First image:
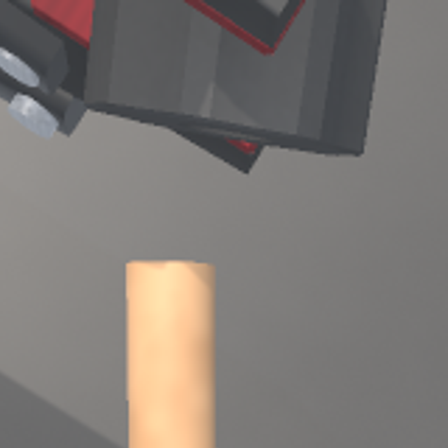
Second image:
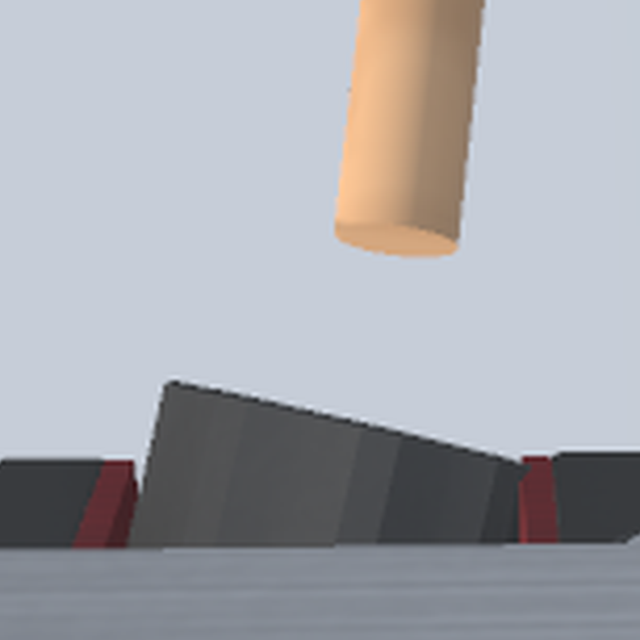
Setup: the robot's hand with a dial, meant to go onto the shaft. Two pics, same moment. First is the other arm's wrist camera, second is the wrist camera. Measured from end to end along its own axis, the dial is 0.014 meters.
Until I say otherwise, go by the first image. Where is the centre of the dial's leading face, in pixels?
[223, 132]
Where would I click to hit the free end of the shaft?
[171, 265]
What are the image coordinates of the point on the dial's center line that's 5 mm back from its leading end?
[232, 61]
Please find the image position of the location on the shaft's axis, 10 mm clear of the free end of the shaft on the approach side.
[169, 127]
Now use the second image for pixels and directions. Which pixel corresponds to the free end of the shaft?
[396, 240]
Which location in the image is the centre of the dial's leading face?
[354, 423]
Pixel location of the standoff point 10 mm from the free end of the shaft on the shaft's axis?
[375, 422]
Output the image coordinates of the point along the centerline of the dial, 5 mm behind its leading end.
[333, 511]
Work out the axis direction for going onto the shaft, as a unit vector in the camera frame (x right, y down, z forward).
[0.10, -0.99, 0.13]
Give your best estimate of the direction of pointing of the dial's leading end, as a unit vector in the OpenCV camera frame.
[0.23, -0.97, 0.00]
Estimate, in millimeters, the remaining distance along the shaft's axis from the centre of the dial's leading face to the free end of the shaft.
9.5 mm
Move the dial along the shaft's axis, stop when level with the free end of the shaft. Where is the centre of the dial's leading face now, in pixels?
[373, 255]
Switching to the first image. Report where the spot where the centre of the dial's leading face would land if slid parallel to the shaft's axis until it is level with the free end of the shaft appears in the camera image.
[223, 265]
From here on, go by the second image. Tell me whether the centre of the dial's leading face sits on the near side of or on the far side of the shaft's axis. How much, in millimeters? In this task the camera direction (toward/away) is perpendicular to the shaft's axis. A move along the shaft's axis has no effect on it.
4.0 mm to the far side
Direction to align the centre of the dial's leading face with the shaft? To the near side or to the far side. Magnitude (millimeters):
4.0 mm to the near side
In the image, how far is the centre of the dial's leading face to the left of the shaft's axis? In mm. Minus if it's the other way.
1.1
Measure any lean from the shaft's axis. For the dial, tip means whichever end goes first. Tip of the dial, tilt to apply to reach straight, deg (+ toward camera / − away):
-8°
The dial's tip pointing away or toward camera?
toward
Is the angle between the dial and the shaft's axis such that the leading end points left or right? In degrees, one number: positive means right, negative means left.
7
